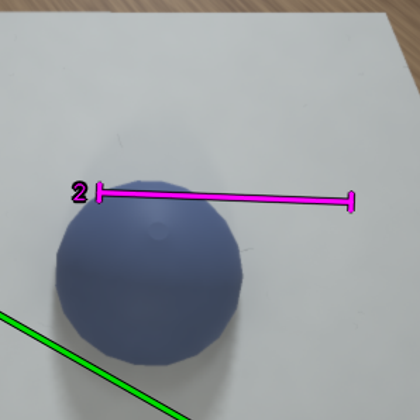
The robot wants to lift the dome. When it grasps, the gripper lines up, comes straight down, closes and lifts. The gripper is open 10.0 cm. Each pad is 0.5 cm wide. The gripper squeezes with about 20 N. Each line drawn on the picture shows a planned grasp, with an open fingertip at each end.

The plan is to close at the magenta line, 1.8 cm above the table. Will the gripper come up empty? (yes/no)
yes
